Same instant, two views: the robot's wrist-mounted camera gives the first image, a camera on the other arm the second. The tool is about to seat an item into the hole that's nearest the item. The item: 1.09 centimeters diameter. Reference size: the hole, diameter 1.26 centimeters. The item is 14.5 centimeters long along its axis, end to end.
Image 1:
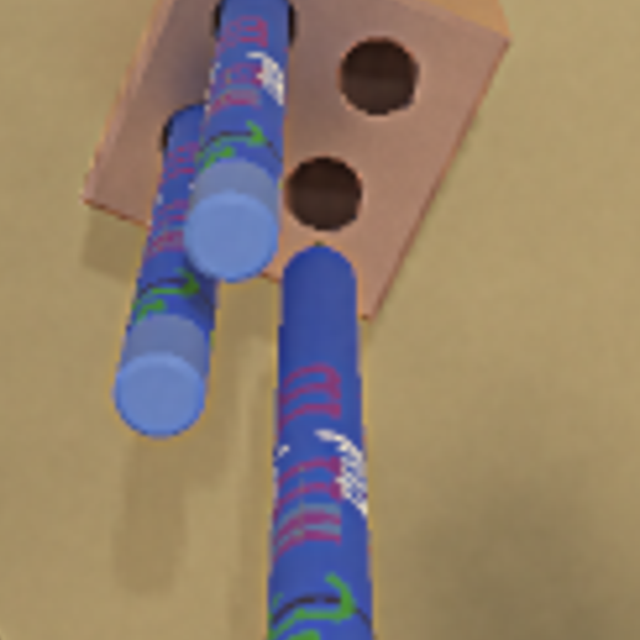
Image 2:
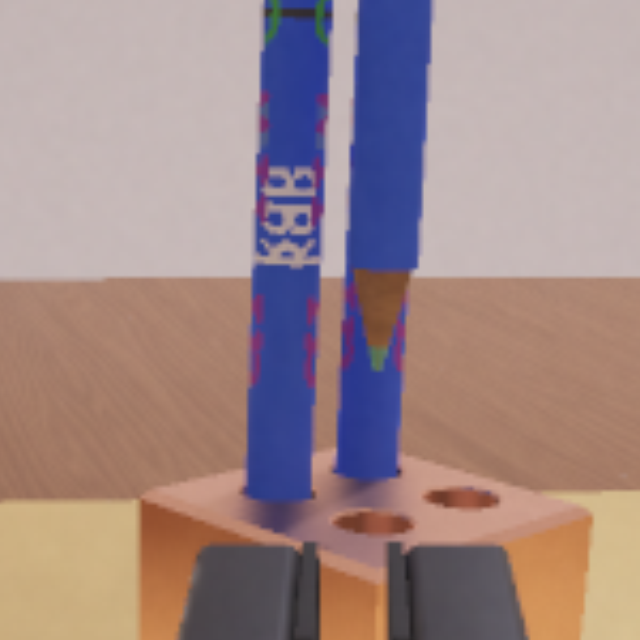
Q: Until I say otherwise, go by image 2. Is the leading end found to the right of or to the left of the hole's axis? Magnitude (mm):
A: Left, 1 mm
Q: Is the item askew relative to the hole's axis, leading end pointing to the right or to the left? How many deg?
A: 0°
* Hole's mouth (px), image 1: [323, 195]
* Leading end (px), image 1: [318, 243]
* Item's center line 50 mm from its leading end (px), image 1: [318, 372]
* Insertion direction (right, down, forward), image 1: [0.01, -0.39, 0.92]
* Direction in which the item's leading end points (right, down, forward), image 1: [0.01, -0.39, 0.92]
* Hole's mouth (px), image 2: [373, 521]
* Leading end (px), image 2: [376, 371]
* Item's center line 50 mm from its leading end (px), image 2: [394, 41]
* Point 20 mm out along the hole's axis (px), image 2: [380, 396]
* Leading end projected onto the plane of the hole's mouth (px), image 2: [368, 520]
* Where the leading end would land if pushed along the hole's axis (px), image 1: [318, 194]
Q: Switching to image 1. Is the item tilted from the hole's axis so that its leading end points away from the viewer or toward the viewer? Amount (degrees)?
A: 0°
